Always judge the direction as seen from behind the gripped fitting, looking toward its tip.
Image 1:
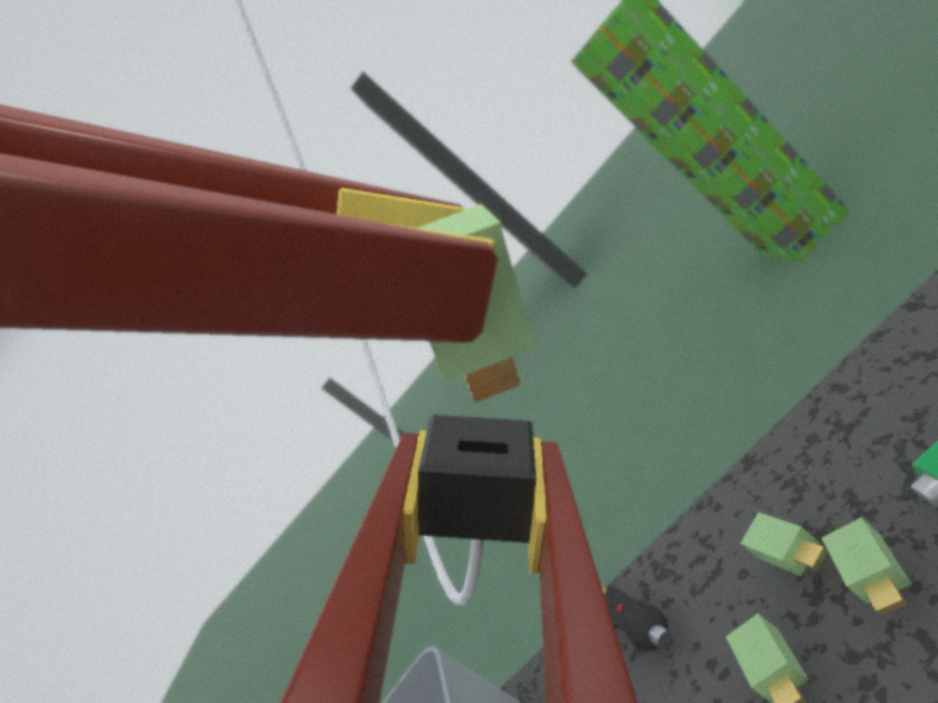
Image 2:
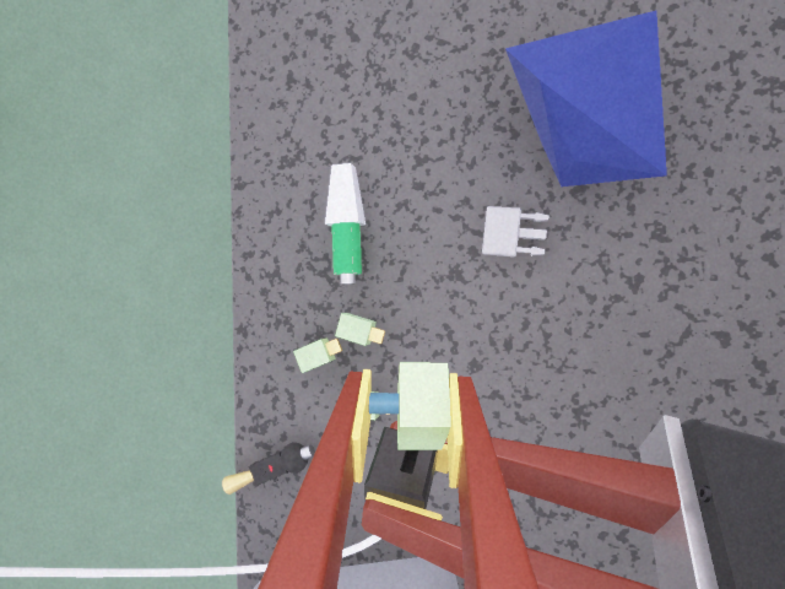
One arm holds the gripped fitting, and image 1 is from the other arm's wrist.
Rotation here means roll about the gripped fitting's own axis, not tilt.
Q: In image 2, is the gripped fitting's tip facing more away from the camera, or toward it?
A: away
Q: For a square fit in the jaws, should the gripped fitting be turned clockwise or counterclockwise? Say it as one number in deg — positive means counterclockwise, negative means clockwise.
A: -3
